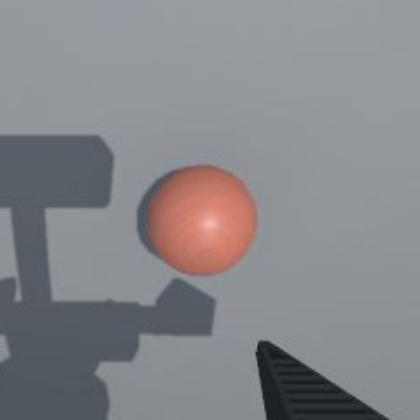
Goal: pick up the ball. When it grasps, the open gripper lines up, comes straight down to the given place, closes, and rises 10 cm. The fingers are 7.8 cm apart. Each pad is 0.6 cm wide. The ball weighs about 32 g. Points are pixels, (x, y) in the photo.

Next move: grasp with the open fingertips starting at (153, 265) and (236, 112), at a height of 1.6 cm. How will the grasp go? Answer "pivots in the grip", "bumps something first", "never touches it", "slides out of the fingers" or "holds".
holds
